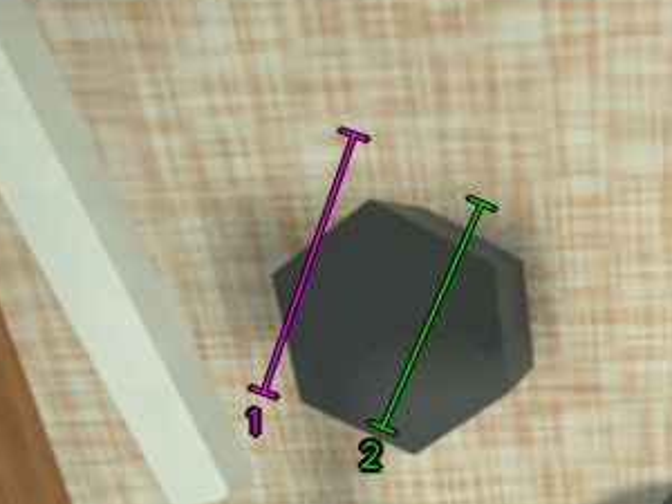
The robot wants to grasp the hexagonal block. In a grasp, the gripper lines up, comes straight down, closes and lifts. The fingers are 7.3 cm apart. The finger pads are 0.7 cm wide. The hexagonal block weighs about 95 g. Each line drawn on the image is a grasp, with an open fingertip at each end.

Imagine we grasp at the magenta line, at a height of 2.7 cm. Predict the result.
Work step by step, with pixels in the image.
Open fingertips: [263, 392] and [354, 134]
Way in: clear.
The fingers overlap it by 1.4 cm from their tips.
They meet a corner or a slope.
That's too steep for friction to hold.
Answer: It slips out as the fingers close.
